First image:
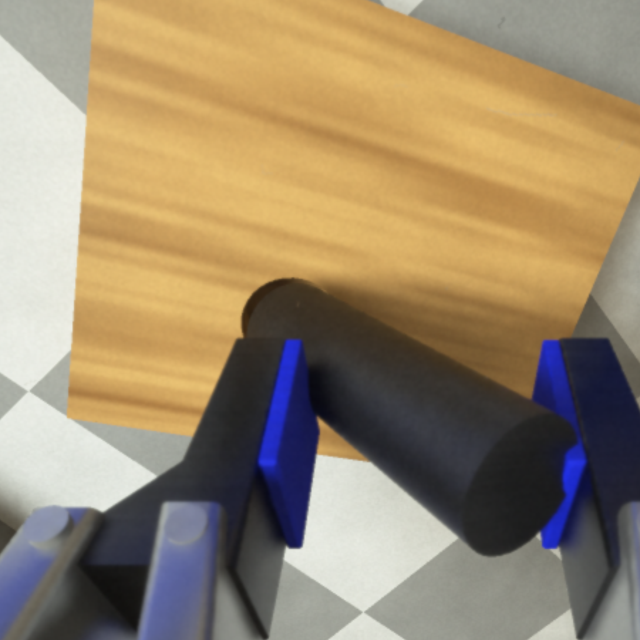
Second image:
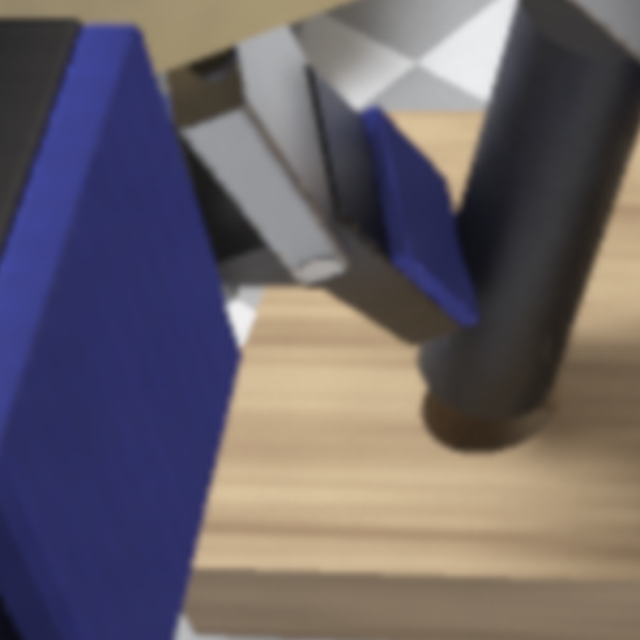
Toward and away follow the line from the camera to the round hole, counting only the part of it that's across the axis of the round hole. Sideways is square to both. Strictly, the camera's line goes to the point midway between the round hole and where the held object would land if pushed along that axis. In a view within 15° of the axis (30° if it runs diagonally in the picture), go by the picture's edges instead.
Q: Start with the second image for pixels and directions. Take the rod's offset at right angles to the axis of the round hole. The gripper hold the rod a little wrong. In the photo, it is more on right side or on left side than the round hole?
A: Right side
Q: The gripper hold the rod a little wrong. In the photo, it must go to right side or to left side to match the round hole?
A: Left side
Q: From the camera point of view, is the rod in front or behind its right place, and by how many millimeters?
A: Behind, 0.7 mm
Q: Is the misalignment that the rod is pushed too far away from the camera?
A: Yes
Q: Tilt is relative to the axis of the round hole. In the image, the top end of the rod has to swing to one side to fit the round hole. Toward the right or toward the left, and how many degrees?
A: Toward the left, 25°
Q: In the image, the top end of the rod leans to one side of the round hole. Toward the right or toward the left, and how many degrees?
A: Toward the right, 25°
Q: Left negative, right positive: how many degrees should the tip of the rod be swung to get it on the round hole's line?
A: 25°
